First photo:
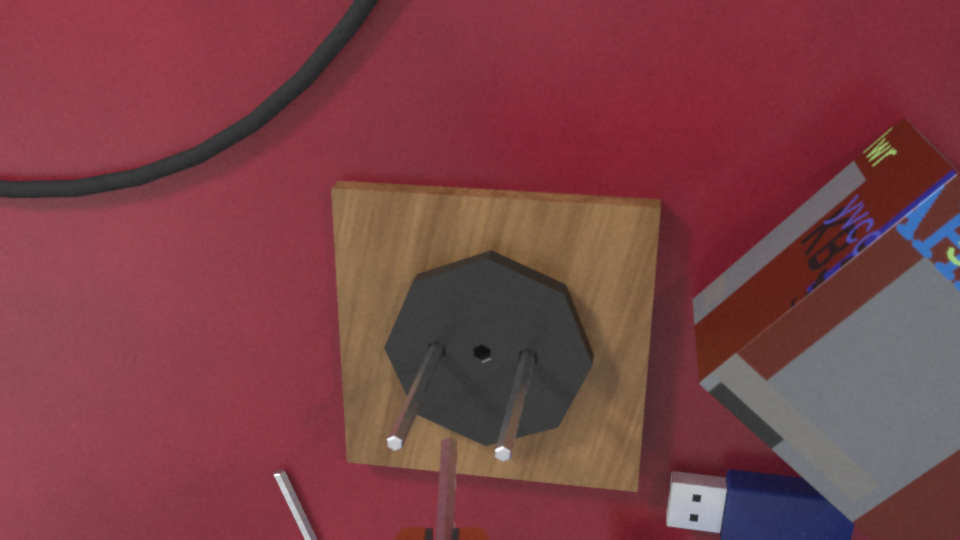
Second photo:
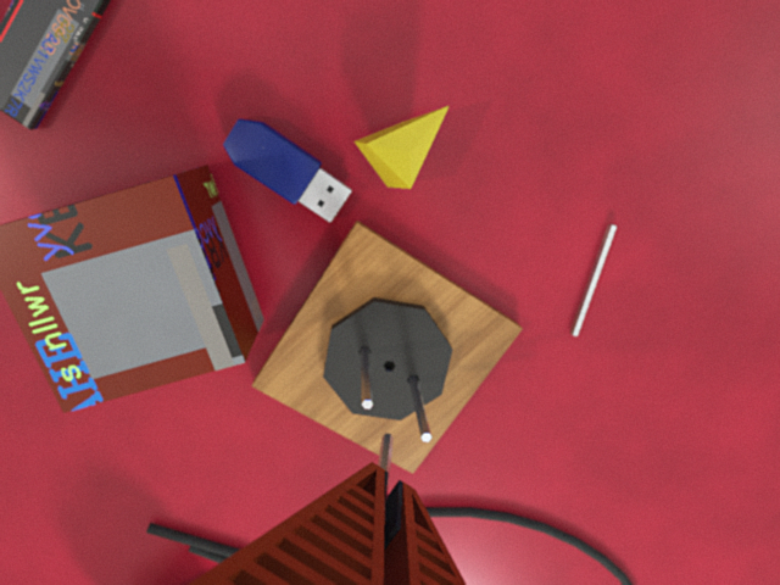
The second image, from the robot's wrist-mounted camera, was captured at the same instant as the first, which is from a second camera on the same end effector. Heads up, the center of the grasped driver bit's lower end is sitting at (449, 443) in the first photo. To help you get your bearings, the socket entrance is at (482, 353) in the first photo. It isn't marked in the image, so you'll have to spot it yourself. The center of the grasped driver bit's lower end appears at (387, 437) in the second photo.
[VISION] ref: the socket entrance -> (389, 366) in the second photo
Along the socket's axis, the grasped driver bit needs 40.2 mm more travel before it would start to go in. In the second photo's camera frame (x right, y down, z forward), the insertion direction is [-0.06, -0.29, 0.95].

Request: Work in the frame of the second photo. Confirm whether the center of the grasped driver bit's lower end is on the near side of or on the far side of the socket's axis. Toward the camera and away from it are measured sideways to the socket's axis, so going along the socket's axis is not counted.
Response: far side
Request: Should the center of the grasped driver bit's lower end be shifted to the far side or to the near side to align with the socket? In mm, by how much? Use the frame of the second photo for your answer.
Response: 2 mm to the near side
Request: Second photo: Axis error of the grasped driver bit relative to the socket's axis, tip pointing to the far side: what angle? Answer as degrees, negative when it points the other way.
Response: 9
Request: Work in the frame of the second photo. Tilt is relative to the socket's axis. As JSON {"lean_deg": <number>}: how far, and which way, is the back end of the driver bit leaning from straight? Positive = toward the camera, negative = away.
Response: {"lean_deg": 9}
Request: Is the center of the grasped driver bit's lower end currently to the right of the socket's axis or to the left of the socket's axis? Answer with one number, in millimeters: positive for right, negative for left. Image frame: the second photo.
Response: -3
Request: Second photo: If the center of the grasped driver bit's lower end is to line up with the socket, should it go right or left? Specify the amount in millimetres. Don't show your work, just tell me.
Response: 3 mm right
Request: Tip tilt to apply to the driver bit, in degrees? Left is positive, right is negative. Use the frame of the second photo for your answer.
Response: +5°
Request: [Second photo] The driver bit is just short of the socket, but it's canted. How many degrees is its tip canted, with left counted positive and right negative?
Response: -5°
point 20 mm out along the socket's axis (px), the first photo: (464, 402)
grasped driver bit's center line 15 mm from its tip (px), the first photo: (446, 501)
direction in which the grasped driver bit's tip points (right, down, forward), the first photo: [0.00, -0.45, 0.89]
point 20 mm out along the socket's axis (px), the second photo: (393, 393)
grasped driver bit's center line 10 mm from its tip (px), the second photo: (385, 453)
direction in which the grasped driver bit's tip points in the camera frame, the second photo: [0.05, -0.15, 0.99]
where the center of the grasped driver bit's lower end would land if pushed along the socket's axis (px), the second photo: (380, 373)
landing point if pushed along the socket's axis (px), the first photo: (486, 338)
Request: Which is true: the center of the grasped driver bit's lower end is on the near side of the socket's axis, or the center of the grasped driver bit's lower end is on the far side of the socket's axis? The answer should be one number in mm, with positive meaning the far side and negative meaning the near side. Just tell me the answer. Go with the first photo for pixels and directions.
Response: -4
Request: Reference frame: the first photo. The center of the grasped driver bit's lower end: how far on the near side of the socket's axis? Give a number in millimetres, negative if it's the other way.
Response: 4
